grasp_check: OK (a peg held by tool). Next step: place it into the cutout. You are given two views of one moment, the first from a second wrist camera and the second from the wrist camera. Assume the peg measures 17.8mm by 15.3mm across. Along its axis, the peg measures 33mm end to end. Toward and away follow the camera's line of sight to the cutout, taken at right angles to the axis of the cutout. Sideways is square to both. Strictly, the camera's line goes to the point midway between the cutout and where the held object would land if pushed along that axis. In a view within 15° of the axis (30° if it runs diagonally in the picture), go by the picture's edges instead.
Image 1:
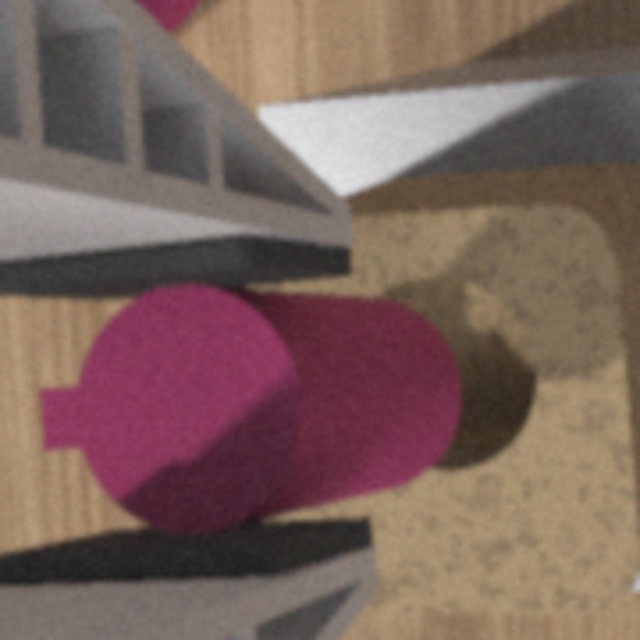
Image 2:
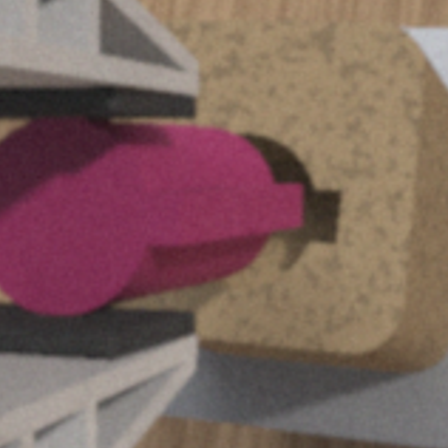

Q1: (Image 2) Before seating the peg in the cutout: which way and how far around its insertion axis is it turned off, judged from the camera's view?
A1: counterclockwise 2°

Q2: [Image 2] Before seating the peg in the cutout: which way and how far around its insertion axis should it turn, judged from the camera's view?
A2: clockwise 2°

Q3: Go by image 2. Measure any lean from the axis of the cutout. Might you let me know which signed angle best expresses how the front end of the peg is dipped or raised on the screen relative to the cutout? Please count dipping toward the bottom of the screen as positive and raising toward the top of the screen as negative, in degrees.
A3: -11°

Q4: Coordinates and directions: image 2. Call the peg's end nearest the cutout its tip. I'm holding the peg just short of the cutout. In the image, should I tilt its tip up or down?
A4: Down

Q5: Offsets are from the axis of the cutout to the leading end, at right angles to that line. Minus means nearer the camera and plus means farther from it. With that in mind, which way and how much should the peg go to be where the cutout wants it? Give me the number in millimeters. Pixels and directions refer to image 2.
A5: +1.7 mm

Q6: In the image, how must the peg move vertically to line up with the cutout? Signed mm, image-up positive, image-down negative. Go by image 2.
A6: +1.3 mm

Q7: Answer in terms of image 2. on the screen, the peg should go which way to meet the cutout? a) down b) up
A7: b

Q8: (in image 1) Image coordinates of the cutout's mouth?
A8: (439, 374)

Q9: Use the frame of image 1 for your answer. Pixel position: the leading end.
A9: (367, 394)

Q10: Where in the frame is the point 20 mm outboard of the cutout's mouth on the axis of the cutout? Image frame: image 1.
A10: (363, 432)

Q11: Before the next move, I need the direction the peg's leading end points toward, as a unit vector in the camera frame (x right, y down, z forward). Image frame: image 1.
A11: [0.36, 0.01, 0.93]

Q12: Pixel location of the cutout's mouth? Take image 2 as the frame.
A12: (240, 210)

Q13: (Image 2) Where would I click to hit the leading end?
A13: (202, 203)

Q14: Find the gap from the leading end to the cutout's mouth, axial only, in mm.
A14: 15.2 mm

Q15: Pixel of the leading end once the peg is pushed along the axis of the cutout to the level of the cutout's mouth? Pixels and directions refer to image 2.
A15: (248, 228)

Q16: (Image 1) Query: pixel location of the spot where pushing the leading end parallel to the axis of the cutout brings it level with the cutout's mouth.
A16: (425, 353)
